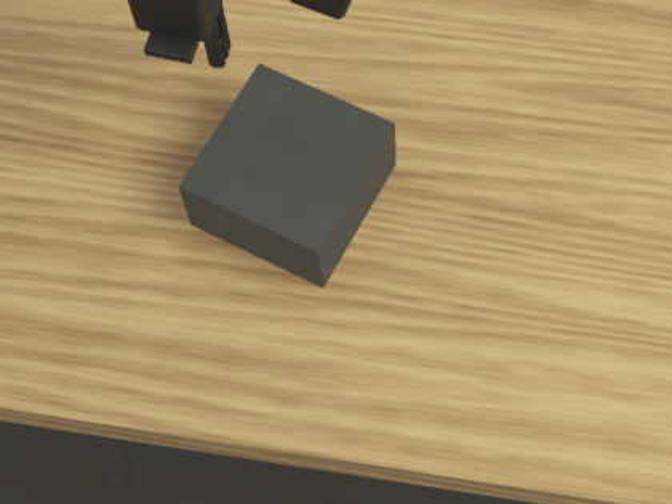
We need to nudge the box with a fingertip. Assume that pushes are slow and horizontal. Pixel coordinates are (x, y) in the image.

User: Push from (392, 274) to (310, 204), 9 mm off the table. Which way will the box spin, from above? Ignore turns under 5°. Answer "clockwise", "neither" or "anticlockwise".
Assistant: neither
